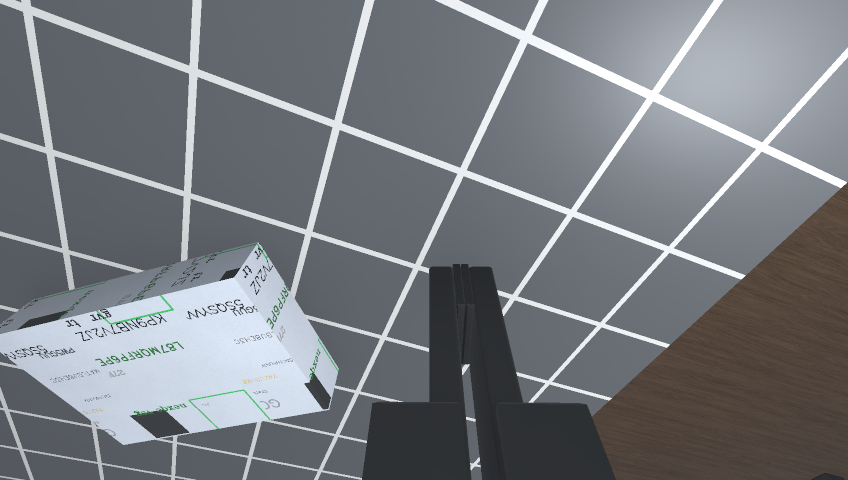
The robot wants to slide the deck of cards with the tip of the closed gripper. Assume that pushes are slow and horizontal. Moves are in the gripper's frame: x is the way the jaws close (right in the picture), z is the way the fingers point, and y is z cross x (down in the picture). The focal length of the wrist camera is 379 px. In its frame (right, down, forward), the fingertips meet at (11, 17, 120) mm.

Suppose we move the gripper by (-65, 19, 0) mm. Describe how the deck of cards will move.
It slides along with almost no turn.

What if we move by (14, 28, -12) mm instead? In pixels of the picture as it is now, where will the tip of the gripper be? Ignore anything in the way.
(499, 380)

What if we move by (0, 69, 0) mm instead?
(450, 419)

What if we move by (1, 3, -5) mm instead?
(463, 311)
